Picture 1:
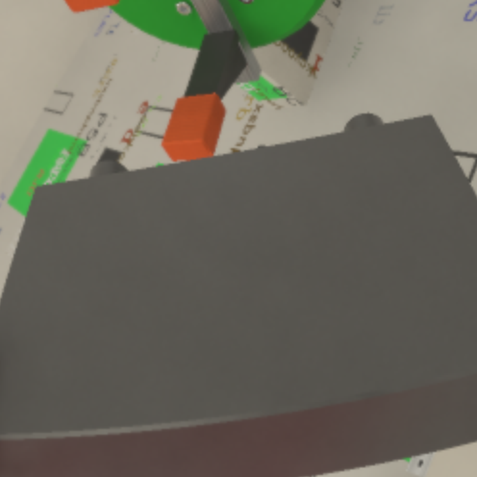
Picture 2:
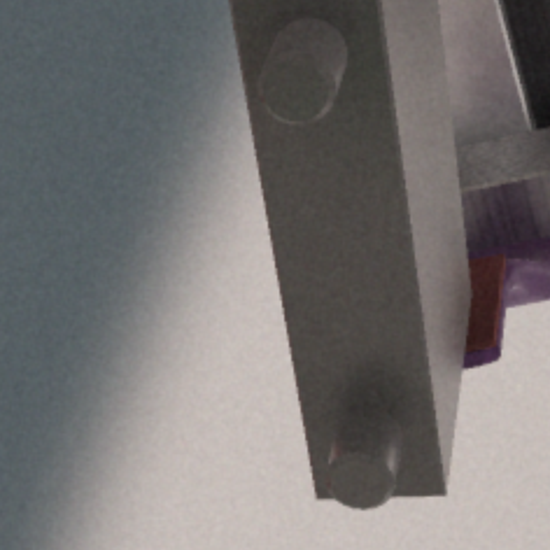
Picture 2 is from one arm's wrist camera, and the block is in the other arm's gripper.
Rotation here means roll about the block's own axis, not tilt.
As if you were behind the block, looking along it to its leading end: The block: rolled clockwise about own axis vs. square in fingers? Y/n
No
